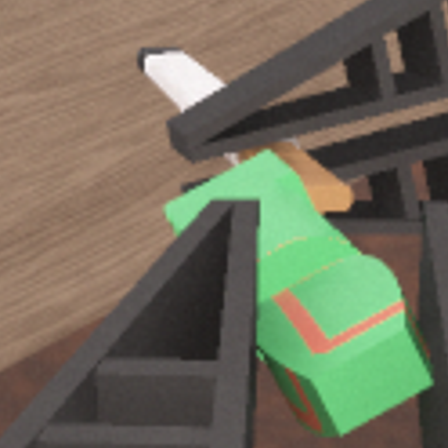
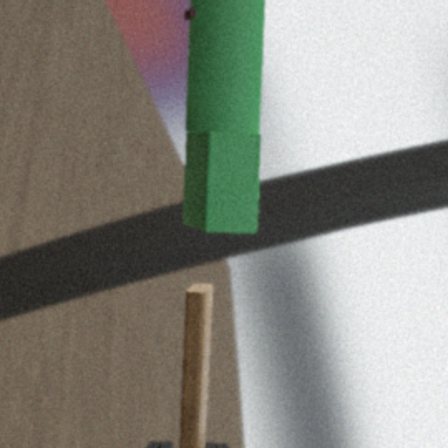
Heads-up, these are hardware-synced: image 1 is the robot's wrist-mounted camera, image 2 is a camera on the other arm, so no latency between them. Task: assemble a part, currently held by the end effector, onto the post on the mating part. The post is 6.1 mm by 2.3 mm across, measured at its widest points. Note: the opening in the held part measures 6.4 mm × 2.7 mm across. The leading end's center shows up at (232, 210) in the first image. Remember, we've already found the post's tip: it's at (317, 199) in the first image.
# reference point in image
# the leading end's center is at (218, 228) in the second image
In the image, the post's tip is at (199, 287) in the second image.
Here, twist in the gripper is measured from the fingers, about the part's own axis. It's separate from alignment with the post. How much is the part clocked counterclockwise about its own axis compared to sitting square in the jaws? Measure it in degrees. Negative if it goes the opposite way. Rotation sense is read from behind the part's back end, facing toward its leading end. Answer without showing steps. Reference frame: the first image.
28
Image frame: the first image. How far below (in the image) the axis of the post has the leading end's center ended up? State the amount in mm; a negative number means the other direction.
0
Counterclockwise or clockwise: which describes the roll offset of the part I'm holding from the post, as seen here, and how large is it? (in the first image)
Counterclockwise, 27°.
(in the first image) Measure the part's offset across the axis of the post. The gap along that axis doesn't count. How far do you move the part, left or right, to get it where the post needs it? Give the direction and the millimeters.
8 mm right
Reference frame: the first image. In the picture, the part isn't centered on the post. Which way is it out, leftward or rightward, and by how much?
Leftward, 8 mm
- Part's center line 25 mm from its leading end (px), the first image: (286, 275)
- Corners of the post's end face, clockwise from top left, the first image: (283, 187), (351, 185), (351, 211), (283, 213)
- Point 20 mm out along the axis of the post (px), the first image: (368, 245)
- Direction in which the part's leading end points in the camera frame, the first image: [-0.18, -0.22, 0.96]
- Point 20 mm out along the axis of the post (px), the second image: (207, 110)
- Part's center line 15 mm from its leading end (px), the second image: (223, 106)
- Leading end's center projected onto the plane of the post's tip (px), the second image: (215, 277)
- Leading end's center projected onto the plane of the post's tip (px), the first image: (222, 197)
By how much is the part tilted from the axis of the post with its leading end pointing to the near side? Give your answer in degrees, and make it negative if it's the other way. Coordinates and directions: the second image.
0
